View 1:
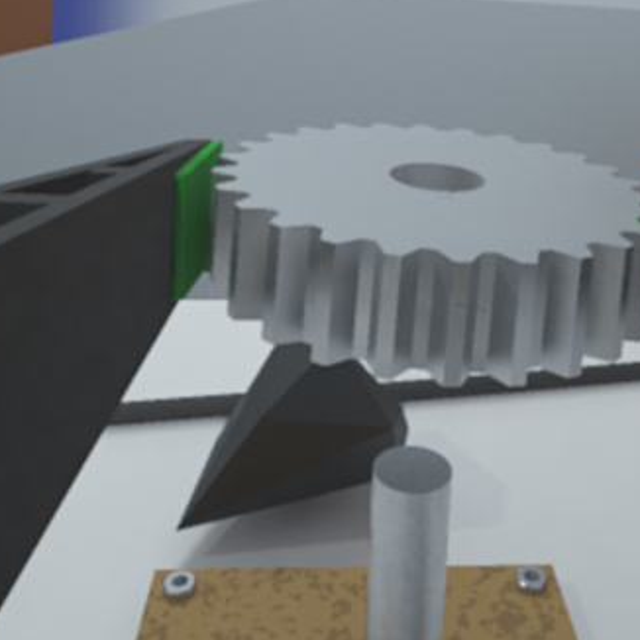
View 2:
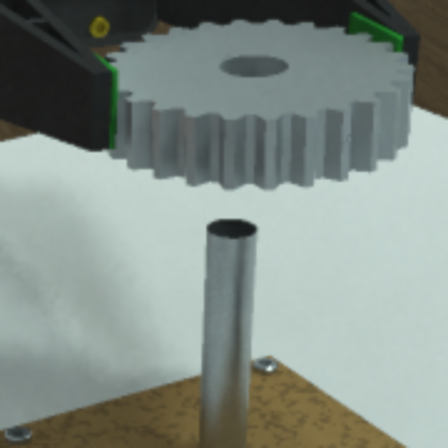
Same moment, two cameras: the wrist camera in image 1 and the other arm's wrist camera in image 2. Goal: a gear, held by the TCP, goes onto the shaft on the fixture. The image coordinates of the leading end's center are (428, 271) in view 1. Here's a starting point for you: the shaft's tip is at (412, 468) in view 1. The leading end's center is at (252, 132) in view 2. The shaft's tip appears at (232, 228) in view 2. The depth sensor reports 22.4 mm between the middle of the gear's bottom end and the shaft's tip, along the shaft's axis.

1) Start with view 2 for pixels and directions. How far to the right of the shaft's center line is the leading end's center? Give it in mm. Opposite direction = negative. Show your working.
Leading end at (252, 132), shaft at (232, 228)
Gap along the axis ≈ 22.4 mm
Pushed straight on, it lands at (247, 242)
Its miss has a component of 15.8 px to the right
Scale that way ≈ 5.22 px/mm
Offset = 15.8 / 5.22 = 3.0 mm
Answer: +3.0

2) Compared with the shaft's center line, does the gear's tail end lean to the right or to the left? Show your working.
Leading end at (252, 132)
10 mm back along its center line: (253, 80)
If it were straight, that would be at (255, 80)
The difference has a component of 1.6 px to the left
At about 5.52 px/mm, that's 1.6 / 5.52 = 0.3 mm
Its tail end leans asin(0.3 / 10) = 2° that way, so its leading end points to the right
Answer: left

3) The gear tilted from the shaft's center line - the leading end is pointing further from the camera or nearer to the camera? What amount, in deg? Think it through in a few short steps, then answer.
If it were straight, the gear would be seen about 70° from end-on
It's seen about 70° from end-on
Its tail end leans 70 - 70 = 0°
Answer: 0°

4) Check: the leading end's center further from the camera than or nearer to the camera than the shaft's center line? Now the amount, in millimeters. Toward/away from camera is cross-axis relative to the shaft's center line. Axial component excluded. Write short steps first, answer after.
View 2: leading end at (252, 132), shaft at (232, 228)
View 1: leading end at (428, 271), shaft at (412, 468)
Let g be the gap along the axis, d the offset away from view 2's camera, and s the offset to the right in view 2
s ≈ 3.0 mm
In view 2 it looks 17.9 mm out along the axis: 0.92 g + 0.39 d = 17.9
In view 1 it looks 22.8 mm out along the axis: 0.84 g - 0.47 d + 0.26 s = 22.8
Solving: g = 22.4 mm, d = -6.9 mm
Answer: 6.9 mm nearer
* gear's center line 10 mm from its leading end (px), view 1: (435, 197)
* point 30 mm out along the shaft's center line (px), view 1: (426, 233)
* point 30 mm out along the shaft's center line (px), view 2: (238, 80)
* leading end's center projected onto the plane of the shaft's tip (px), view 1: (419, 435)

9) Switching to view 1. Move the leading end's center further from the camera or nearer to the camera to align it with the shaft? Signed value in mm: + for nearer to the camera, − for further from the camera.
+7.4

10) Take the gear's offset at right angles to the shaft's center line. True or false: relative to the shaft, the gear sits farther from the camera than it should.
True

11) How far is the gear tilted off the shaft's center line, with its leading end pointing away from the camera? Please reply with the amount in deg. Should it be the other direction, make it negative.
0
